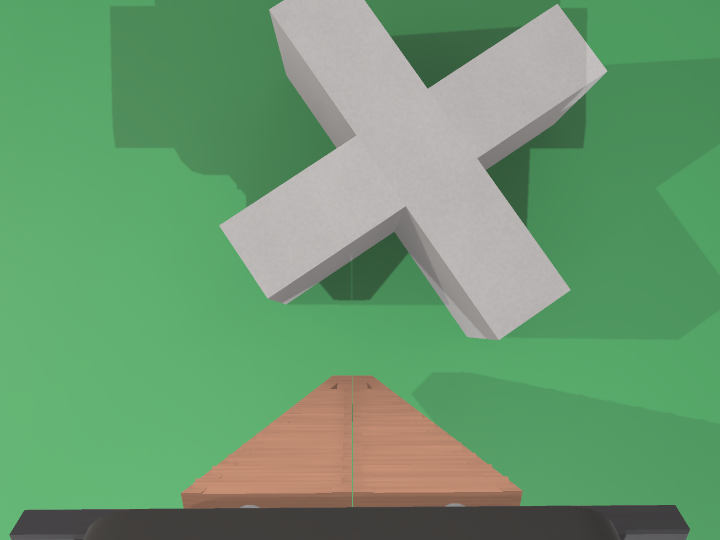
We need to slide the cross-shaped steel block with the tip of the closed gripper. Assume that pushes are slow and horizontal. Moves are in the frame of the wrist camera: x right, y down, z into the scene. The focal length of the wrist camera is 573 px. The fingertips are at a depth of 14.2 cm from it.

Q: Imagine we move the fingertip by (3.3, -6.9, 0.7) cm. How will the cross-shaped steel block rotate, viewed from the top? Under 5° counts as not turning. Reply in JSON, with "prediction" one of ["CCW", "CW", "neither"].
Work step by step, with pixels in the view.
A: The push goes from (352, 386) to (480, 116).
In the view, it goes mostly up.
The center of mass is at (409, 168).
The push's line passes right of the center of mass.
Pushing up, right of the center of mass, turns it counterclockwise.
Answer: {"prediction": "CCW"}

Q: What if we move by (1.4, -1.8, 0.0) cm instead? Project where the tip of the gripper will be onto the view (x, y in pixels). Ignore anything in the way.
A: (410, 313)
